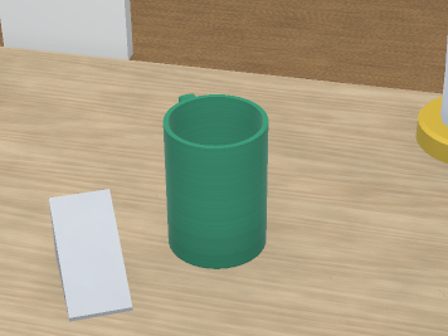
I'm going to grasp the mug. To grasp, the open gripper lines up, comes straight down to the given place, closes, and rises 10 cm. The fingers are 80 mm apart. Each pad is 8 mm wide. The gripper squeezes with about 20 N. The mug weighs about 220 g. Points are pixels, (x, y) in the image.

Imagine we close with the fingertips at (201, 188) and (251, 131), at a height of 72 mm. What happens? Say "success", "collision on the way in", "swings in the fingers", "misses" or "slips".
success
